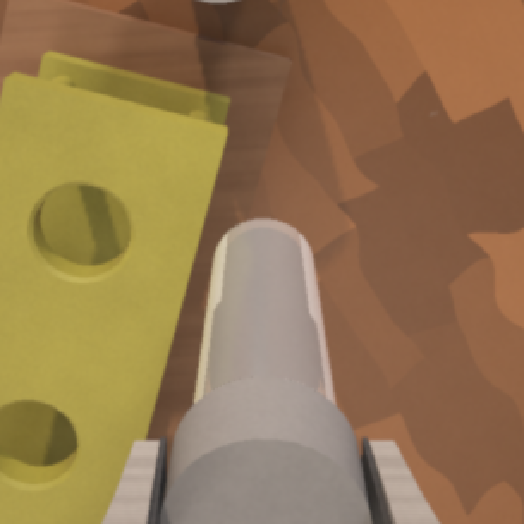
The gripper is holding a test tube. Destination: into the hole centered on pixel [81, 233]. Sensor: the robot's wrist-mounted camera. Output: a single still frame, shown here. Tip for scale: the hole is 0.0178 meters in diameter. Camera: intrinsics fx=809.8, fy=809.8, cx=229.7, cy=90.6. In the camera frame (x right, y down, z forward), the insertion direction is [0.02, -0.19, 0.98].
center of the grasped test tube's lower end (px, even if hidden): (263, 263)
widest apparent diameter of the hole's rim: 99 px
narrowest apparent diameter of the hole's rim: 92 px
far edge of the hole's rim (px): (71, 277)
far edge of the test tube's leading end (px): (253, 303)
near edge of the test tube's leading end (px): (274, 222)
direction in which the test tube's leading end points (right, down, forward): [0.04, -0.21, 0.98]
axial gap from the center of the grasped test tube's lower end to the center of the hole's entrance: 10 mm
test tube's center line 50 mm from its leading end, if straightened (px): (275, 448)
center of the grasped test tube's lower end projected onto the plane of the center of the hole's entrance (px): (262, 241)
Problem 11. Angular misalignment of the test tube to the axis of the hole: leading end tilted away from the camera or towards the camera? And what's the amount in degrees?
towards, 1 degree
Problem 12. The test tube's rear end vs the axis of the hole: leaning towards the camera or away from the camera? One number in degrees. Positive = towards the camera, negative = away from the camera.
-1
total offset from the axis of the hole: 33 mm
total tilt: 2 degrees
